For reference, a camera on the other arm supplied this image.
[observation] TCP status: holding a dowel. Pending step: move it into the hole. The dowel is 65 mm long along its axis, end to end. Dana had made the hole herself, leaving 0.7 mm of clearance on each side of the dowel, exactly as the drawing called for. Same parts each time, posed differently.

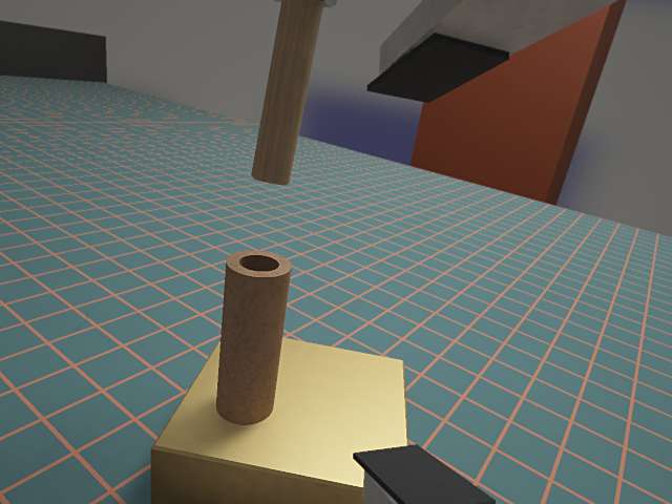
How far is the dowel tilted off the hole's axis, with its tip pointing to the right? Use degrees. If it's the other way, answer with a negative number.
-5
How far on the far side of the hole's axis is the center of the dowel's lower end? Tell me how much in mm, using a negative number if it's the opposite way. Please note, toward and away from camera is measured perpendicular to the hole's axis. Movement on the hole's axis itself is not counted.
-3.2
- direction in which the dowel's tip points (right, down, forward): [-0.21, 0.95, 0.21]

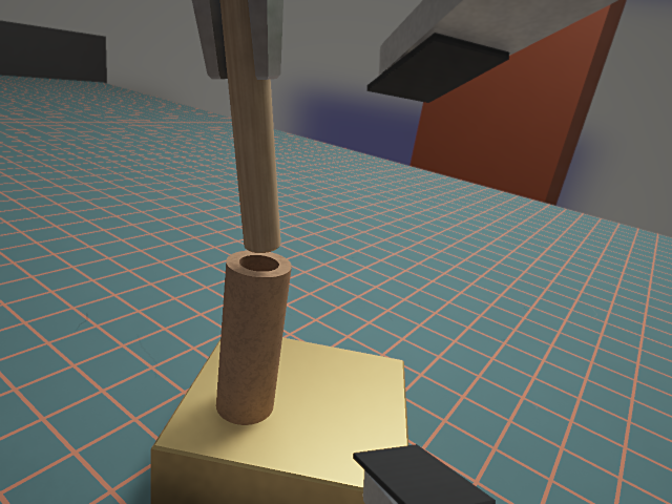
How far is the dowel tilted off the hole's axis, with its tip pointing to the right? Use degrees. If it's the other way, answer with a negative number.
10
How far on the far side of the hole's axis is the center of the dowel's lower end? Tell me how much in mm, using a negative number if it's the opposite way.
-3.9
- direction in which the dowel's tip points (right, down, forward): [0.01, 0.92, 0.39]

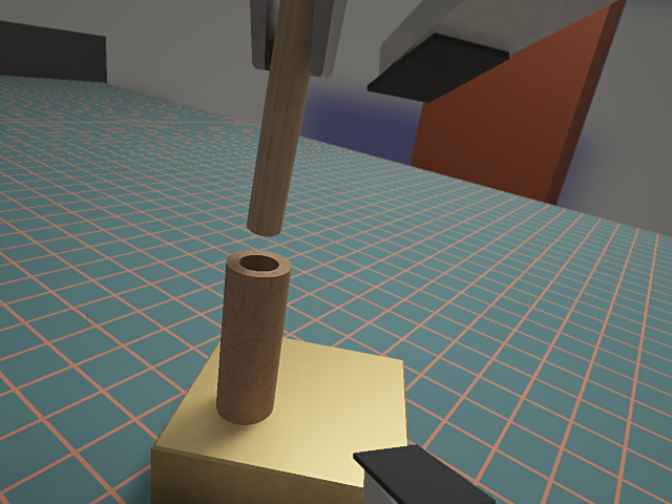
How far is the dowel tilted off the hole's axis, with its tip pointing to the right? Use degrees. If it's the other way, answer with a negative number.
-3
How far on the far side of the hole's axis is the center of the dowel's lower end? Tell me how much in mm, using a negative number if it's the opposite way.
3.4
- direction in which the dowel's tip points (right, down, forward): [-0.22, 0.87, 0.44]

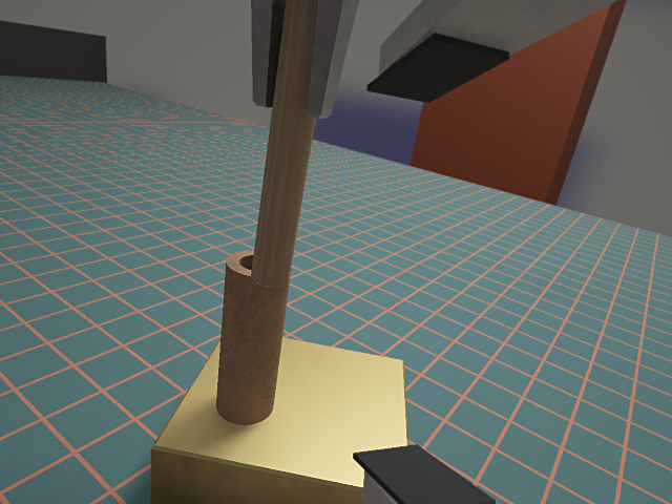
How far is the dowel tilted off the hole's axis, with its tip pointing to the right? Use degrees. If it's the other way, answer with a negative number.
-2
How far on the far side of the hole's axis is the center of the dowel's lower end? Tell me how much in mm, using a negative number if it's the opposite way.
-12.3
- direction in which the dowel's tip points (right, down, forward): [-0.18, 0.91, 0.38]
